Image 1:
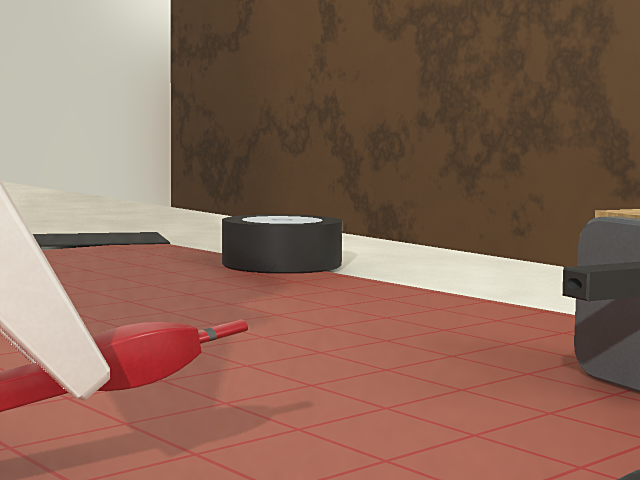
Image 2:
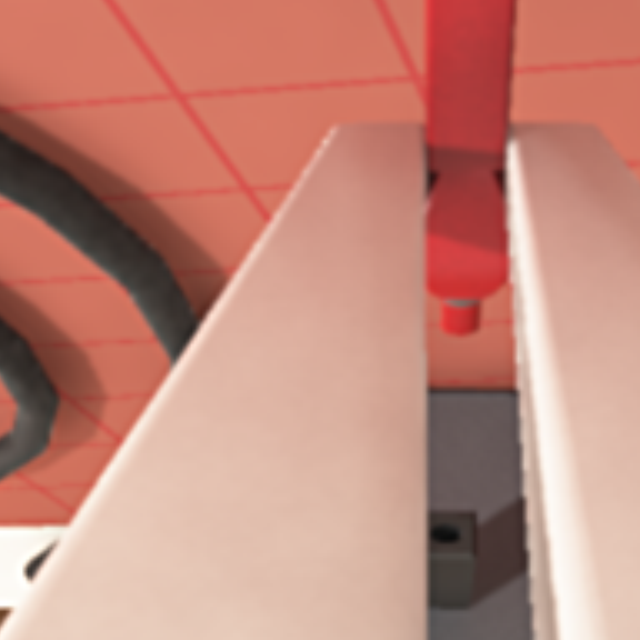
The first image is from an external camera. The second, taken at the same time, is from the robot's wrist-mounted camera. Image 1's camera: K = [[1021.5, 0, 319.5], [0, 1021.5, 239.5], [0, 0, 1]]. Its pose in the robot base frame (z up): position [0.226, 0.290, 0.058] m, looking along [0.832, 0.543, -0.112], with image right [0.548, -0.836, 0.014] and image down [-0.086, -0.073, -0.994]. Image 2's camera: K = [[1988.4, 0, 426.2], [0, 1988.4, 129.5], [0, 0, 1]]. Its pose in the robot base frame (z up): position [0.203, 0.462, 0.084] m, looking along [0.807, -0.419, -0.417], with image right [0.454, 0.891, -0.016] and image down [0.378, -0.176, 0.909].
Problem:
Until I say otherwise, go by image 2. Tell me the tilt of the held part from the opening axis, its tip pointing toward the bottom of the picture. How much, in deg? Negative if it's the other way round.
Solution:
9.3
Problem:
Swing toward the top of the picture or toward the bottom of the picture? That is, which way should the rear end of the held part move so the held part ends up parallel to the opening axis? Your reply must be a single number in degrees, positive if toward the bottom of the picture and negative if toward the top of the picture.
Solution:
9.3
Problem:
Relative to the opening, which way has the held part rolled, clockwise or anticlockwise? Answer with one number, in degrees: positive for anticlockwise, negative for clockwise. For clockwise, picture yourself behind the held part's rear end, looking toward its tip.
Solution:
1.5
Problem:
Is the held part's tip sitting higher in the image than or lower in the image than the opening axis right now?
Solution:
higher
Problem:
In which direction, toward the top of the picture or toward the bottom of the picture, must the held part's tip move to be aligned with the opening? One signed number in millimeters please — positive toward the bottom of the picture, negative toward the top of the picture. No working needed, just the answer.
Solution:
2.1
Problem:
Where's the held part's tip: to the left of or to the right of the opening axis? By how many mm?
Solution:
0.0 mm
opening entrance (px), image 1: (574,284)
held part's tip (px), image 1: (243,325)
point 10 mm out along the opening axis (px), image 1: (534,287)
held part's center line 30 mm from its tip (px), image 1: (58,375)
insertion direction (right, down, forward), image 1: [0.87, -0.04, 0.49]
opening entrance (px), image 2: (446,533)
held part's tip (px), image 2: (460,327)
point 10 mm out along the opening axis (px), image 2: (447,513)
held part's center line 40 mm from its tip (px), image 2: (468,61)
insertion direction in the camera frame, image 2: [-0.01, 0.42, 0.91]
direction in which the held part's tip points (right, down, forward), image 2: [0.00, 0.56, 0.83]
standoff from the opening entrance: 69.8 mm
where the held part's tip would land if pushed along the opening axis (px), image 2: (445,516)
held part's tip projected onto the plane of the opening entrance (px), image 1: (574,295)
